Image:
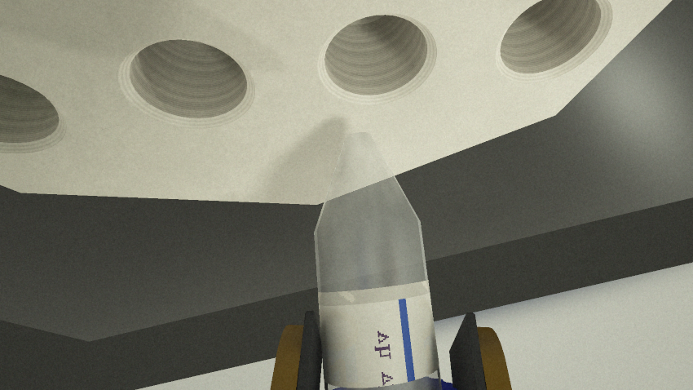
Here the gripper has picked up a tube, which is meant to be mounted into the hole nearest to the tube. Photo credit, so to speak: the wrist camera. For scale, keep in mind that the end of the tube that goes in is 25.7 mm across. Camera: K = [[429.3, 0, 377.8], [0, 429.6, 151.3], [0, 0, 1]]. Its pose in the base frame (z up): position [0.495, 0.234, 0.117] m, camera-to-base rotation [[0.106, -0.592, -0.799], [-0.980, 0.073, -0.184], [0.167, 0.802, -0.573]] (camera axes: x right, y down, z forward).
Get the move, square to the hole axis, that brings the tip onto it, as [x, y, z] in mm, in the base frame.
[12.6, -5.8, 0.0]

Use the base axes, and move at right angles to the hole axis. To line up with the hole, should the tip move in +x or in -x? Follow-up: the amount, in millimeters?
12.6 mm +x

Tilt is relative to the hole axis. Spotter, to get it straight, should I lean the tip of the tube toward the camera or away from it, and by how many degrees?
Away from the camera, 21°

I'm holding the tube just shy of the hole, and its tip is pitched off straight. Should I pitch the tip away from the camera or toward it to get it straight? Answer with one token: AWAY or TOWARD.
AWAY

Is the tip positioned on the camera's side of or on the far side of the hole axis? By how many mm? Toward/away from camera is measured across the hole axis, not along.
11.0 mm to the far side

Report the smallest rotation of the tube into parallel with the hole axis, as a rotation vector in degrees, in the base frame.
[1, 21, 0]

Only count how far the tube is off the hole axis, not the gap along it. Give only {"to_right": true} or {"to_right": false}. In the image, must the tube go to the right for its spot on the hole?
{"to_right": true}

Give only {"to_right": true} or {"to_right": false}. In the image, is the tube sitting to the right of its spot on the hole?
{"to_right": false}

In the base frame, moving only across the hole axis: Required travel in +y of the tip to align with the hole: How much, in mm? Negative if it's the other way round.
-5.8

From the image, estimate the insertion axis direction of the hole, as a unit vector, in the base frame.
[0.00, 0.00, -1.00]
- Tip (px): [358, 136]
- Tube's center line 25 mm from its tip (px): [368, 235]
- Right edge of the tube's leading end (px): [370, 134]
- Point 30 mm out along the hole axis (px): [401, 161]
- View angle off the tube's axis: 73 degrees
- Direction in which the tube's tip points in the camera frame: [-0.11, -0.96, 0.25]
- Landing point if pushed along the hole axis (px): [351, 100]
